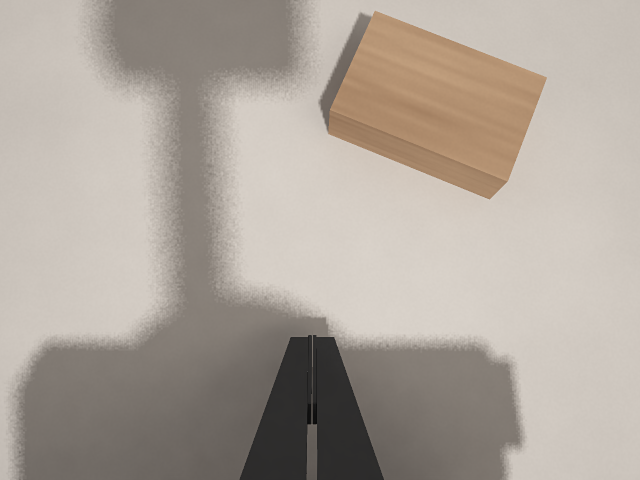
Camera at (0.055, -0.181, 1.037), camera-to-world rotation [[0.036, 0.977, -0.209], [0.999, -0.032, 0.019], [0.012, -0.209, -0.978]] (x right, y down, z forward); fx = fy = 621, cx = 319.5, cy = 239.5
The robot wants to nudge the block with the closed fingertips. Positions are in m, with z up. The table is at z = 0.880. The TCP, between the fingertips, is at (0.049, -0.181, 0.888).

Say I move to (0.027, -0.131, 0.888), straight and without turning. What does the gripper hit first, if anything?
Nothing

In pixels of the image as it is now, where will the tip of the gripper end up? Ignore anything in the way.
(510, 250)

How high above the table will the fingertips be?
0.008 m

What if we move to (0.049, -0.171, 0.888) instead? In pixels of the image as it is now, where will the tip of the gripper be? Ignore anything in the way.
(351, 343)
